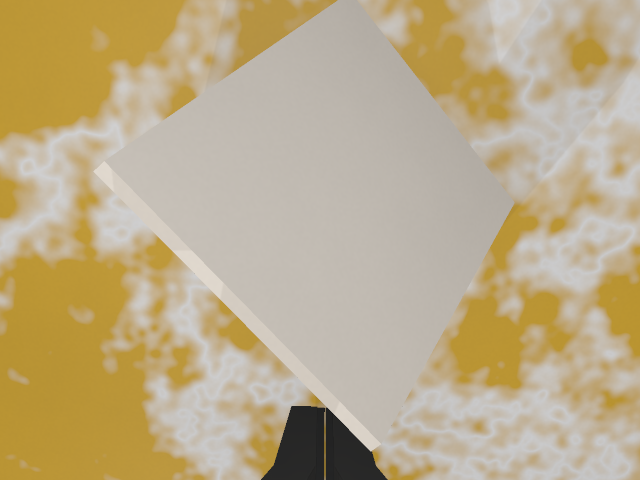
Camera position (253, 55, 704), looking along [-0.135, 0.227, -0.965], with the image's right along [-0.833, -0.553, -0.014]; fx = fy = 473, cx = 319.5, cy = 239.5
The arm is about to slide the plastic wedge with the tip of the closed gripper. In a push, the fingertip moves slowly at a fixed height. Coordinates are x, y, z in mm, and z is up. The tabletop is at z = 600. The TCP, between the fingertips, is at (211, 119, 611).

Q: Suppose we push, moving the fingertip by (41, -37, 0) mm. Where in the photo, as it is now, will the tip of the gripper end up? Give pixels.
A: (256, 225)

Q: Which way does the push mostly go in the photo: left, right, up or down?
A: up

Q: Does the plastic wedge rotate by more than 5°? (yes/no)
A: yes
